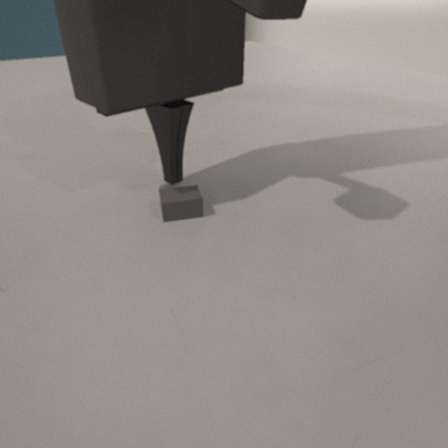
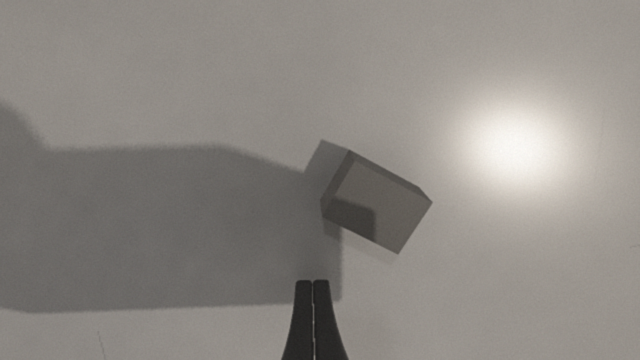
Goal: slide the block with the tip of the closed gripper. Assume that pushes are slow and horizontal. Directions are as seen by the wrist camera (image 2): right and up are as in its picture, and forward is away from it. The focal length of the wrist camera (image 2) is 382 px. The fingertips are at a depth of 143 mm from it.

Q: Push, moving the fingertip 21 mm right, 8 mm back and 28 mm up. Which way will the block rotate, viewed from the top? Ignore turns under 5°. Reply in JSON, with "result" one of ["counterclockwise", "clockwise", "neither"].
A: {"result": "counterclockwise"}

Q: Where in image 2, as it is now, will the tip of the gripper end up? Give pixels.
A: [371, 220]

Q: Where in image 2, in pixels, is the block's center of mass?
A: [373, 201]

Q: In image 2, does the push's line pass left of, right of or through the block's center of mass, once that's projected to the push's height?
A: Right of it
